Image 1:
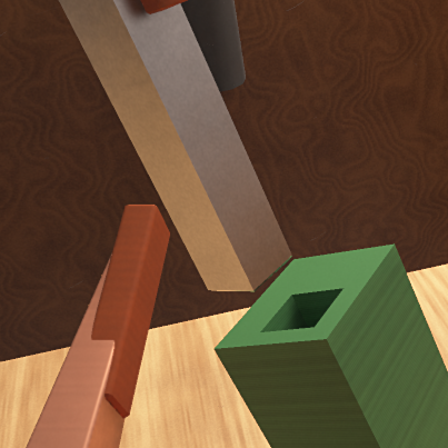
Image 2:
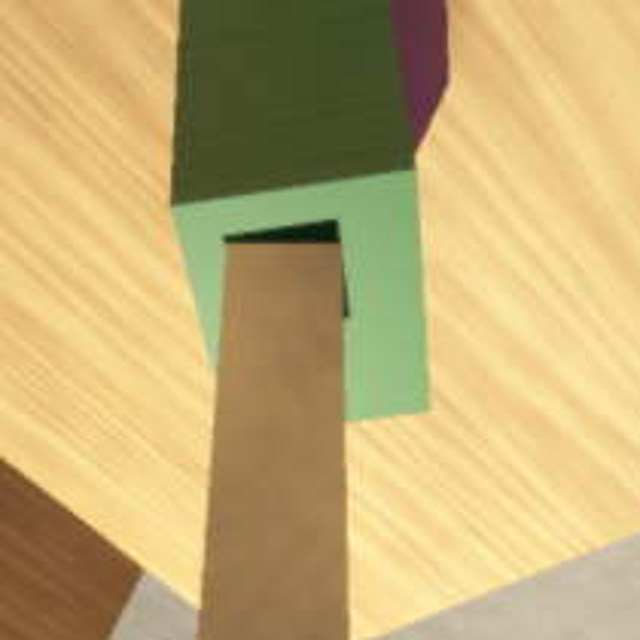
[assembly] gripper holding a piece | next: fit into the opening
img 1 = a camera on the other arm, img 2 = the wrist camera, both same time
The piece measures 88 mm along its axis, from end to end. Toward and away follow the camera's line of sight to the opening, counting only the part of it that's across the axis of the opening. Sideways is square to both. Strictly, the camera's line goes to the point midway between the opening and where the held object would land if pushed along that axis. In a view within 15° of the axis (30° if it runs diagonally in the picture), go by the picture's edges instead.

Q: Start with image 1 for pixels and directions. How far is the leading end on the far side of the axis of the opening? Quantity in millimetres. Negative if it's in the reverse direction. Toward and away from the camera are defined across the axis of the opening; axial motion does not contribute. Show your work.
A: Image 1: leading end at (251, 275), opening at (302, 310)
Image 2: leading end at (285, 291), opening at (288, 278)
Let g be the gap along the axis, d the offset away from image 1's camera, and s the offset to the right in image 1
s ≈ -7.0 mm
In image 1 it looks 12.4 mm out along the axis: 0.91 g + 0.42 d + 0.01 s = 12.4
In image 2 it looks -0.5 mm across the axis (right is positive): 0.75 d - 0.66 s = -0.5
Solving: g = 16.9 mm, d = -6.8 mm
Final answer: -6.8

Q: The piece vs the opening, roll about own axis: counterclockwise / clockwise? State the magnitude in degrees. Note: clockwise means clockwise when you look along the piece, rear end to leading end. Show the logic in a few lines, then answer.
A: Across its leading end, its midline runs from (234, 291) to (268, 260)
Matched to the opening, that would run from (237, 291) to (265, 260)
So it's rolled about 8° clockwise
Final answer: clockwise, 8°

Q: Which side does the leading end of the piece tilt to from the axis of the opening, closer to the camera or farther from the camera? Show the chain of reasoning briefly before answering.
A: If it were straight, the piece would be seen about 69° from end-on
It's seen about 67° from end-on
Its rear end leans 69 - 67 = 2° closer to the camera, so its leading end points farther from the camera
Final answer: farther

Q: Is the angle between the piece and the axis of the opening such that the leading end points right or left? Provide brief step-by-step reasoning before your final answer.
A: Leading end at (251, 275)
50 mm back along its center line: (153, 69)
If it were straight, that would be at (144, 71)
The difference has a component of 8.6 px right
At about 5.04 px/mm, that's 8.6 / 5.04 = 1.7 mm
Its rear end leans asin(1.7 / 50) = 2° that way, so its leading end points left
Final answer: left
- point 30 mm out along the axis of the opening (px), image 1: (250, 206)
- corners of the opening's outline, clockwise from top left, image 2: (222, 235), (338, 217), (350, 318), (244, 333)
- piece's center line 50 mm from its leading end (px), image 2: (278, 579)
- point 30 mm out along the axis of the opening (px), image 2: (296, 415)
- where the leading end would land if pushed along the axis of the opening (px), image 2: (282, 217)
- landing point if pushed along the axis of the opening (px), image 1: (282, 333)

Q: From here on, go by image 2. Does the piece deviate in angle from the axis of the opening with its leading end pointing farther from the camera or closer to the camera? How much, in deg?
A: 0°
